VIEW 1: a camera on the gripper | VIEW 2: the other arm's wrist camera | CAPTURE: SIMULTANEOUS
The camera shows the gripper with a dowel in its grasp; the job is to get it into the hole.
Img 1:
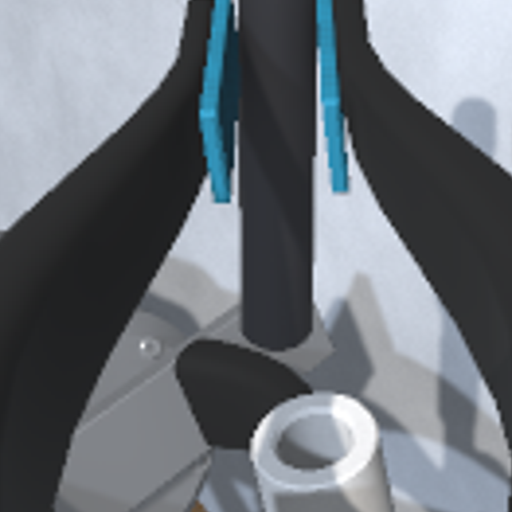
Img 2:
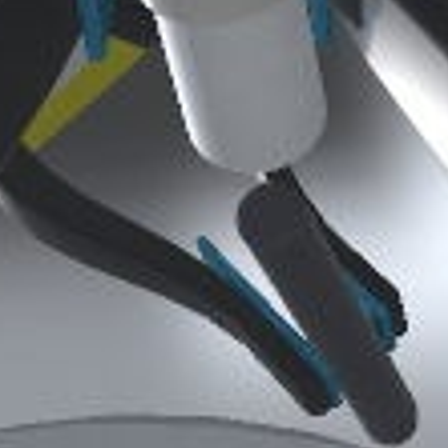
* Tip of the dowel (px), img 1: [276, 332]
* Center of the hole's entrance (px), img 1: [314, 437]
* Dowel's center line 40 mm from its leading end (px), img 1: [277, 85]
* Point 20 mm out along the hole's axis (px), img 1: [288, 324]
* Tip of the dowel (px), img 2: [268, 211]
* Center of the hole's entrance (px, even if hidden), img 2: [256, 115]
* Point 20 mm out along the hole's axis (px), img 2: [278, 206]
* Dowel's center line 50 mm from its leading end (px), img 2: [352, 352]
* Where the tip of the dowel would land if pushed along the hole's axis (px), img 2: [247, 126]
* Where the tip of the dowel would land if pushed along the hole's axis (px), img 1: [300, 436]

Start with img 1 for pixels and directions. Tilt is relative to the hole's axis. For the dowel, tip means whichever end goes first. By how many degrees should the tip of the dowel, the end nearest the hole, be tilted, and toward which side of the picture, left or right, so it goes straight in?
11° to the right

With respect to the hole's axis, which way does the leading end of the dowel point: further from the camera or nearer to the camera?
Further

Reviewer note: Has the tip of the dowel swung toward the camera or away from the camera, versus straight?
The tip has swung 3° away from the camera.
